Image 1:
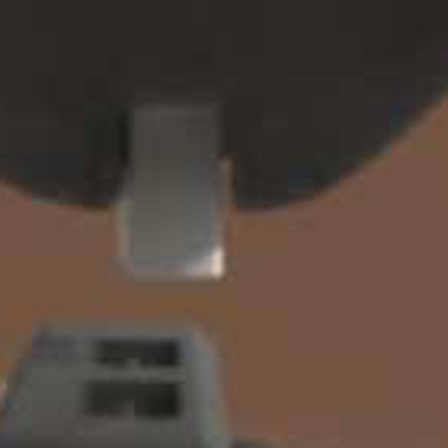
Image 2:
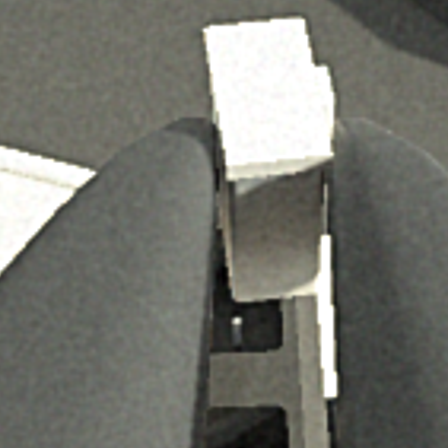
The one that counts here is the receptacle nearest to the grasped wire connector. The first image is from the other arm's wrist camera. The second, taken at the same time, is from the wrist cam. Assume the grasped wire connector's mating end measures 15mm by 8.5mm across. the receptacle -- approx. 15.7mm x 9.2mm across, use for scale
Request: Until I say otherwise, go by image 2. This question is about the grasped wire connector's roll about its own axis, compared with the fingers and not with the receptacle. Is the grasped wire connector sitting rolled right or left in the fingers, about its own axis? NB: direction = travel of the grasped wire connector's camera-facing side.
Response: Right

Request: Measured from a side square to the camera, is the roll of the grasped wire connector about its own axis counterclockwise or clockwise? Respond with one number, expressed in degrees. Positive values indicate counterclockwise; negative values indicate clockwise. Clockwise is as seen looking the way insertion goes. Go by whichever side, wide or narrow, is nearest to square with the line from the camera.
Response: 7.9

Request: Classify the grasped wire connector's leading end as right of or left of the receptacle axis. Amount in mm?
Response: Right, 3.2 mm

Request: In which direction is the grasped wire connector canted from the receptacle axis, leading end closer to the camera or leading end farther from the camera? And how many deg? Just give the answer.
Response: 0.0°
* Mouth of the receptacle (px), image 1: (133, 352)
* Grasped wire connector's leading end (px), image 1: (167, 267)
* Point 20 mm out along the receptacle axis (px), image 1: (135, 143)
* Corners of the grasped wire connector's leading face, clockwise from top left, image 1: (117, 258), (202, 258), (221, 278), (129, 278)
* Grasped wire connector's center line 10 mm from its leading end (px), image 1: (169, 162)
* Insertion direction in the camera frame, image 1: [-0.01, 0.96, 0.27]
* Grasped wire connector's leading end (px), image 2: (266, 238)
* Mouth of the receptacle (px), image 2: (235, 288)
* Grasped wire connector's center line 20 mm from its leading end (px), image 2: (266, 102)
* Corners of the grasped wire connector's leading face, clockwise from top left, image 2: (214, 184), (297, 175), (321, 294), (233, 304)
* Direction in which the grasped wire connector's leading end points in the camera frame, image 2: [0.00, 0.63, 0.77]
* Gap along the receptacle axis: 8.3 mm
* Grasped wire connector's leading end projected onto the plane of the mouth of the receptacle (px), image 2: (266, 287)
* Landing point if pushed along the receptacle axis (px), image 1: (165, 352)
